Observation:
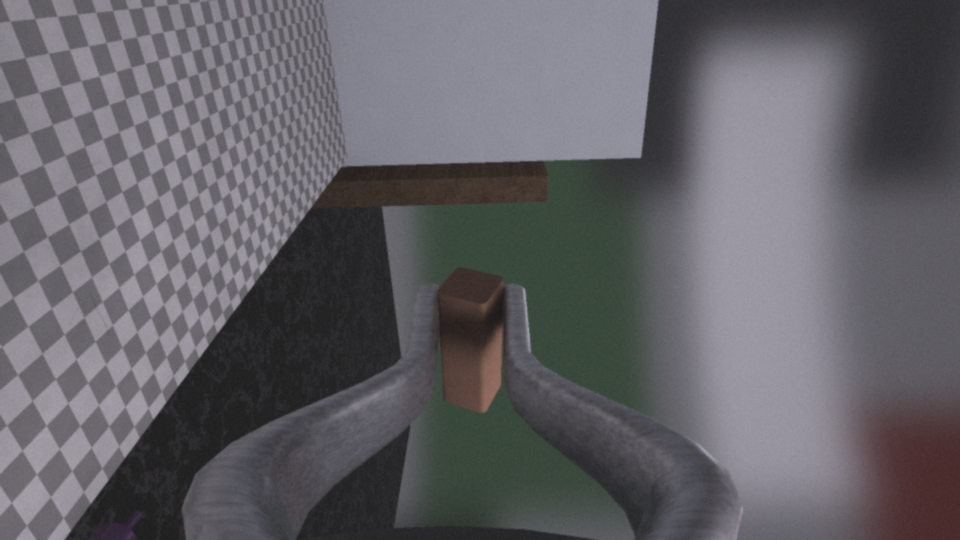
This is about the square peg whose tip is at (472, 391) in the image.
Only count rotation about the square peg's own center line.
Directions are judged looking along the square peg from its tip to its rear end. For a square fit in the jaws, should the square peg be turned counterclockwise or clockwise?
clockwise
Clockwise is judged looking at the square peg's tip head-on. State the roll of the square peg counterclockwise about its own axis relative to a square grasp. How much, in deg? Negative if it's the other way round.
23
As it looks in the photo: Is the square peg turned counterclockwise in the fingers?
no
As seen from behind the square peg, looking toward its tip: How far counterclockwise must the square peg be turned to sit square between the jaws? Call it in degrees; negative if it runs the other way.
23
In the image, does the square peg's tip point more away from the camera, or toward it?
away
